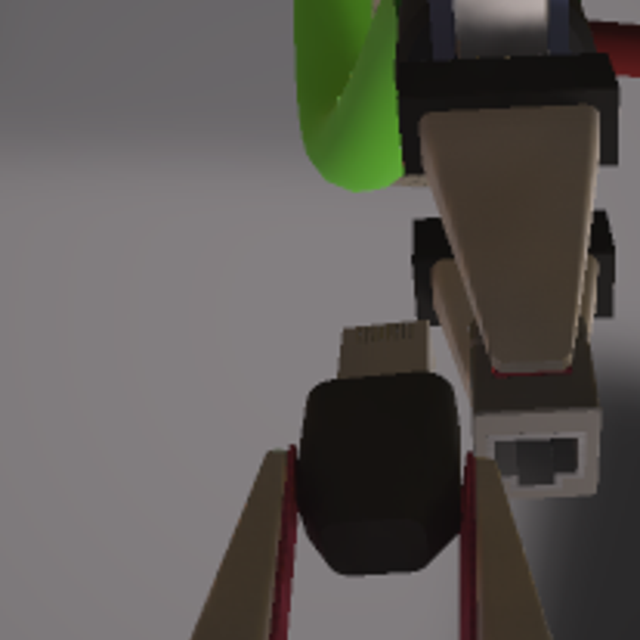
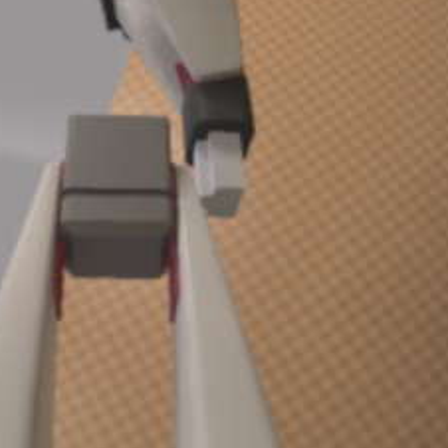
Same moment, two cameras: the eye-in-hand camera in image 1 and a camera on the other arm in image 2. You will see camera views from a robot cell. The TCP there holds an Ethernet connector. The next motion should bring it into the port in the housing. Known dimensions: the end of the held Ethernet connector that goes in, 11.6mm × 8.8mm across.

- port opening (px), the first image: (536, 457)
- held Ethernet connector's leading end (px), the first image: (389, 342)
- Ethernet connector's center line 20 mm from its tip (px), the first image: (382, 444)
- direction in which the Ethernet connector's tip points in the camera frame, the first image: [0.07, -0.60, 0.80]
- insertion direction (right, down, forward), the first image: [0.07, -0.60, 0.80]
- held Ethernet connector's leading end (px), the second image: (224, 203)
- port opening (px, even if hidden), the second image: (118, 145)
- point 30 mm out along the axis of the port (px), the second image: (120, 35)
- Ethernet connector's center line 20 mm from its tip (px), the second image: (217, 130)
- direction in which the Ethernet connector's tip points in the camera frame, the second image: [-0.02, 0.75, -0.66]
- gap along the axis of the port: 0.1 mm
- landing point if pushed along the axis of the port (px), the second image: (224, 204)
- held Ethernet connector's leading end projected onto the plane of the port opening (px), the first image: (389, 341)
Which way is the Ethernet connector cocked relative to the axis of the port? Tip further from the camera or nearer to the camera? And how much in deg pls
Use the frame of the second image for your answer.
0 degrees
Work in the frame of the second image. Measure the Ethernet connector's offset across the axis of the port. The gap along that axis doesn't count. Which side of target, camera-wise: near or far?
Far.
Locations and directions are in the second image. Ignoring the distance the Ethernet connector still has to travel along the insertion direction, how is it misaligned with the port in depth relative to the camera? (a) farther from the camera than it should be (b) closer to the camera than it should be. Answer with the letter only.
a
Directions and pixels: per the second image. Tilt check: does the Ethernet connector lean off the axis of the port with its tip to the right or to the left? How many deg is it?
0 degrees
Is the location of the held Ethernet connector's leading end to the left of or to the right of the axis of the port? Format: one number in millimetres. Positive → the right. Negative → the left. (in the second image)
+20.6
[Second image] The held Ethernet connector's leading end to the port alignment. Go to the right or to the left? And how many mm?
20.6 mm left
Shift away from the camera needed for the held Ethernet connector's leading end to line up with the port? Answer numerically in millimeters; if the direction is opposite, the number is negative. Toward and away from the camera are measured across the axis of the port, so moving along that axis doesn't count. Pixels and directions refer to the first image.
+22.2
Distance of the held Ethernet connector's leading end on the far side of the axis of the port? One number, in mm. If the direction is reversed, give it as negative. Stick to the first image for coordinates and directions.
-22.2
